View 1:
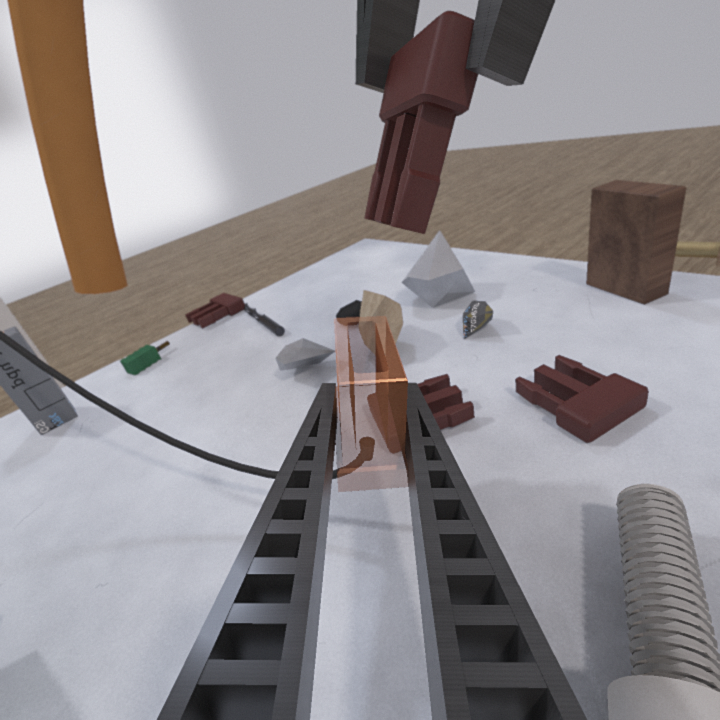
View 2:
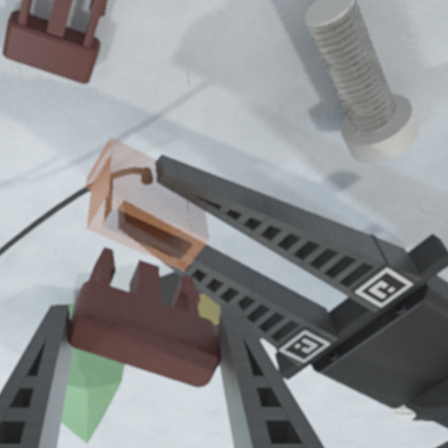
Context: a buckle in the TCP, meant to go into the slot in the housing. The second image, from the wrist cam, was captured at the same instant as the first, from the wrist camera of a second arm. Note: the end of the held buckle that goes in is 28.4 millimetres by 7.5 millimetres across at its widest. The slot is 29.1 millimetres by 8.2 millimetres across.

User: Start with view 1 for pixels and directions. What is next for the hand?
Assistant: Swing the buckle's back end 13 deg left and 11 deg to the near side, pivoting on its leading end. Roll it 9 deg clockwise, as seen from its back end. Move the buckle 6.3 mm left and 6.7 mm to the near side. Then push it straight in.

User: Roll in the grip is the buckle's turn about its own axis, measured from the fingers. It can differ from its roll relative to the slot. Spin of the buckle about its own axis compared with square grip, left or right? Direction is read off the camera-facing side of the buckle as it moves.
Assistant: left

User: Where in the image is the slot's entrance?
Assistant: (365, 344)

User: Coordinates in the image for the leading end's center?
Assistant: (391, 225)

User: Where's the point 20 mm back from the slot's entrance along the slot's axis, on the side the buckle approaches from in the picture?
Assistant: (364, 268)

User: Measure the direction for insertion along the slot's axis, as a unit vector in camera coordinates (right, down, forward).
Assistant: [0.02, 0.87, 0.48]

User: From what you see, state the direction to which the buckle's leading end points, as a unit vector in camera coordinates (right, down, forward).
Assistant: [-0.22, 0.92, 0.32]

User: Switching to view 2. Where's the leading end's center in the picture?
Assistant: (144, 273)

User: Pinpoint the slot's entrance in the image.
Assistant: (148, 235)

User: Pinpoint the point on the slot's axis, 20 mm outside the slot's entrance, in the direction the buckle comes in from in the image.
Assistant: (149, 277)

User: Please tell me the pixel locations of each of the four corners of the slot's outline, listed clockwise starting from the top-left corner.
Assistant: (113, 207), (194, 243), (180, 260), (101, 226)

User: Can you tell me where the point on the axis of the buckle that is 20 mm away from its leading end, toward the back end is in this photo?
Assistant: (144, 309)

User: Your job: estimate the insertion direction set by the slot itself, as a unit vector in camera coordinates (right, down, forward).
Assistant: [0.01, -0.66, 0.75]

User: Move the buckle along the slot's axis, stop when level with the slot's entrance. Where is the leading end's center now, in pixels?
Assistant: (143, 211)

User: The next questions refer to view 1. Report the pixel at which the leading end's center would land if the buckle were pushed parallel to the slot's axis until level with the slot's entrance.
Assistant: (389, 333)
